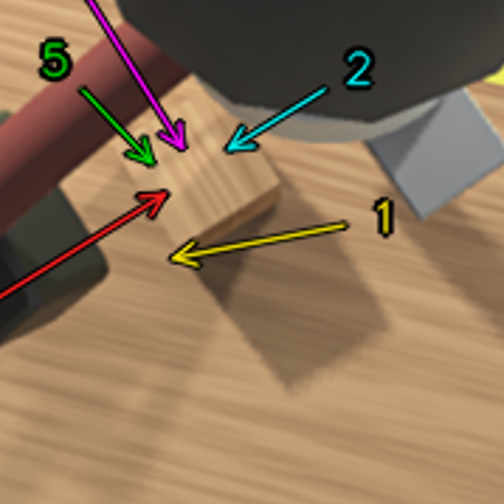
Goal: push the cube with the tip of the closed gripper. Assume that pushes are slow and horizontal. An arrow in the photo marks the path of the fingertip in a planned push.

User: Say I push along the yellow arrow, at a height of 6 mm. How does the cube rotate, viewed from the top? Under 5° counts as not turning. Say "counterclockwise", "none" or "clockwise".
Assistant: clockwise
